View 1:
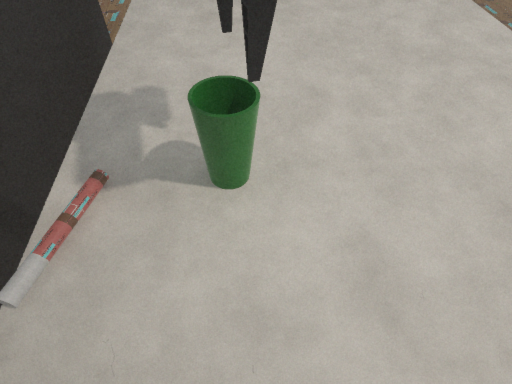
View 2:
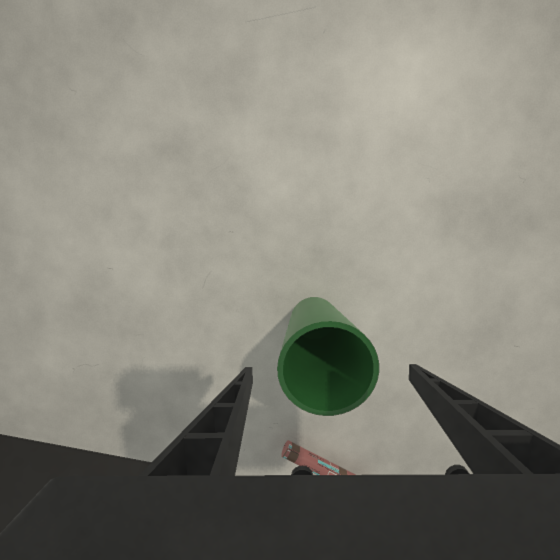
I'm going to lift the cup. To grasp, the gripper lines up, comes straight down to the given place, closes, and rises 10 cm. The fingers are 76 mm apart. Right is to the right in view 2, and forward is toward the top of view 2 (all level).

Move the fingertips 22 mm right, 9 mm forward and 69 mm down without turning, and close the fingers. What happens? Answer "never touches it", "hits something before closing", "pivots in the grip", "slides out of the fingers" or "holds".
hits something before closing
